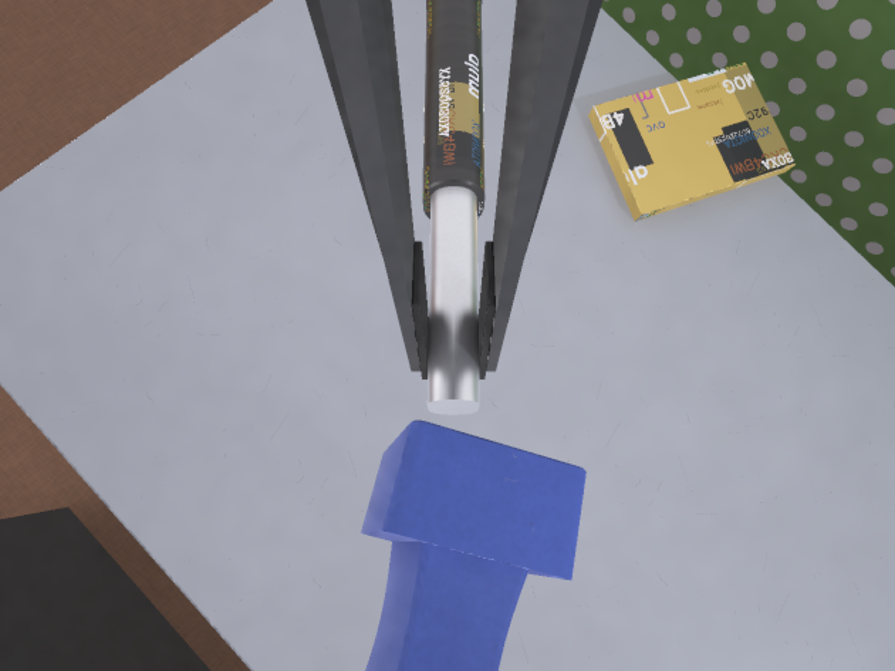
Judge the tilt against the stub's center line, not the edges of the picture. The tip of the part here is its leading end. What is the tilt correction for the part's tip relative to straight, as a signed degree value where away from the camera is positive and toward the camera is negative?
-5°
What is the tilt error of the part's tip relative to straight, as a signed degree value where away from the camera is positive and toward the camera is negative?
+5°
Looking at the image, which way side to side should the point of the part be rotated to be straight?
Left
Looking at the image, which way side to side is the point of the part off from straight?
Right
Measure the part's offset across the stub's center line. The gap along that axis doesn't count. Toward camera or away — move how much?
58 mm away from the camera.
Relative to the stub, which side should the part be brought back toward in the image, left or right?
Left
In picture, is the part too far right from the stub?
Yes
